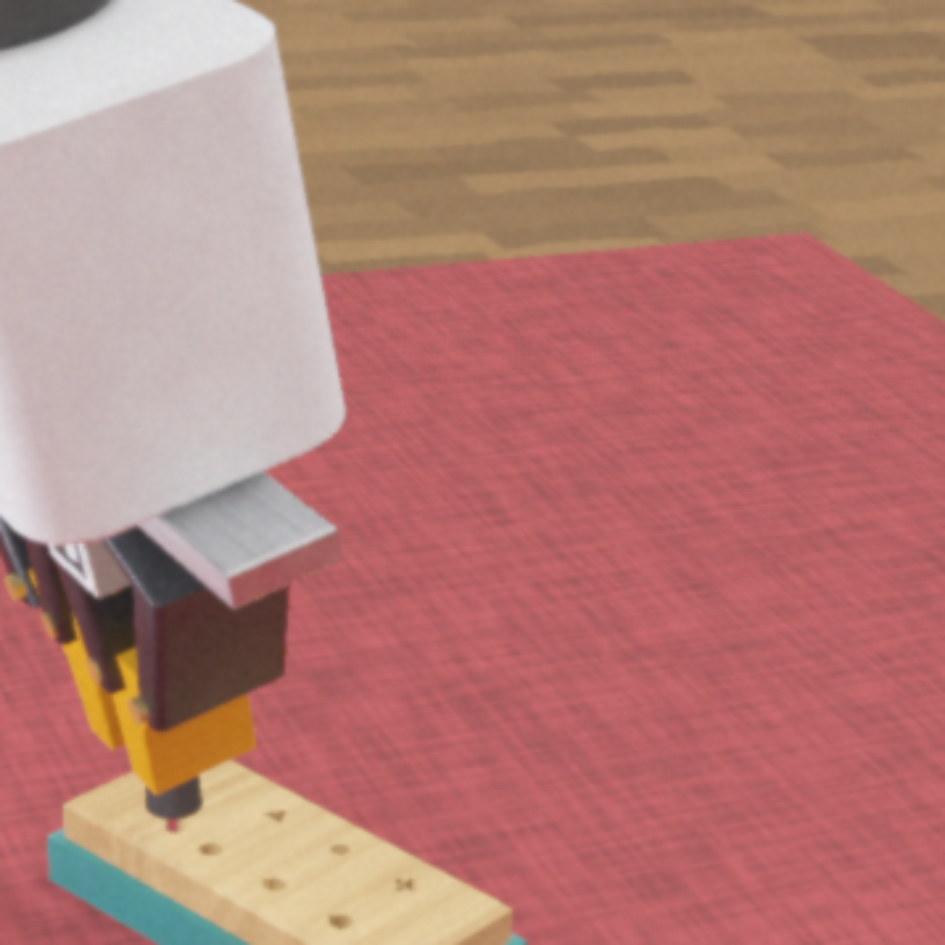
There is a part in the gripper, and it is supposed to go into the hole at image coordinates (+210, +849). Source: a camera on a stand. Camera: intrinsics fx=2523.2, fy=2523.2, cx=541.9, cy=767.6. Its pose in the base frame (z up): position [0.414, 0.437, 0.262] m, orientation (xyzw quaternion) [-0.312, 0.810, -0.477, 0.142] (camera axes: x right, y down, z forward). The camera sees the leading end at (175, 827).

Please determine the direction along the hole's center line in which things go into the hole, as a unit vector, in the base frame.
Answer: [0.00, 0.00, -1.00]
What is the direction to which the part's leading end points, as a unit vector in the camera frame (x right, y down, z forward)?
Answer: [-0.03, 0.85, 0.53]
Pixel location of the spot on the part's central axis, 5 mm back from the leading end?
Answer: (174, 803)
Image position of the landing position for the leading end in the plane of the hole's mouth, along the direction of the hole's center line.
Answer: (175, 866)
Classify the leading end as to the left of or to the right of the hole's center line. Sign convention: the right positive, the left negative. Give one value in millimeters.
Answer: -6.1
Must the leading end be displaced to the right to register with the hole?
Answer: yes
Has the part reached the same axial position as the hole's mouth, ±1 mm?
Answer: no
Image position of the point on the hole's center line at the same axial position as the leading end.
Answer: (210, 810)
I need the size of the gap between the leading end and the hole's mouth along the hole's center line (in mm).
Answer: 8.1
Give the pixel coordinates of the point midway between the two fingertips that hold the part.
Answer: (172, 737)
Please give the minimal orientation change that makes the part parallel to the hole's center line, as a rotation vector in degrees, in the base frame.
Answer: [3, -1, 0]
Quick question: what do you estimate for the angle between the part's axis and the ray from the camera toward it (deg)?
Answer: 57
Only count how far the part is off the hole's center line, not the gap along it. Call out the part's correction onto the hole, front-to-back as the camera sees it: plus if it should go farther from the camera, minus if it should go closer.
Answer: +5.7 mm
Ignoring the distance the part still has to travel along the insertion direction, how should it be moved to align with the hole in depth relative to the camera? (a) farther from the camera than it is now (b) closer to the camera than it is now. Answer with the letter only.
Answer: a
